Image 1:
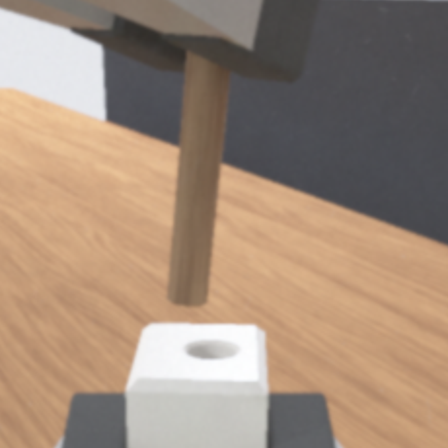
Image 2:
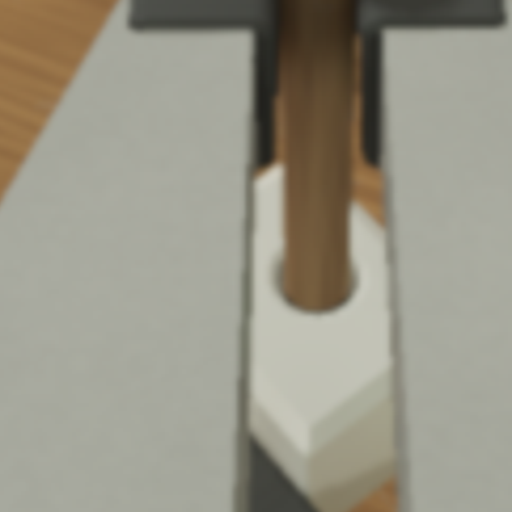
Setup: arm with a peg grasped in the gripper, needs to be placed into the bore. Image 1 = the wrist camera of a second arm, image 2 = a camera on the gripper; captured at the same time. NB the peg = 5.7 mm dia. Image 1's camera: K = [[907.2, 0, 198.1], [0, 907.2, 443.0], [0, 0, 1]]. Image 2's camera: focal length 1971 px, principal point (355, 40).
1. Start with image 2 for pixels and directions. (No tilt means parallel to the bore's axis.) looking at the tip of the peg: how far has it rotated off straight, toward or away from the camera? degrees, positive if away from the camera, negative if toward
-7°
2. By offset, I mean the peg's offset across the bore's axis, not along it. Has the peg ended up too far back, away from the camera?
No
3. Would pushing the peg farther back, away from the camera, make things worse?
No
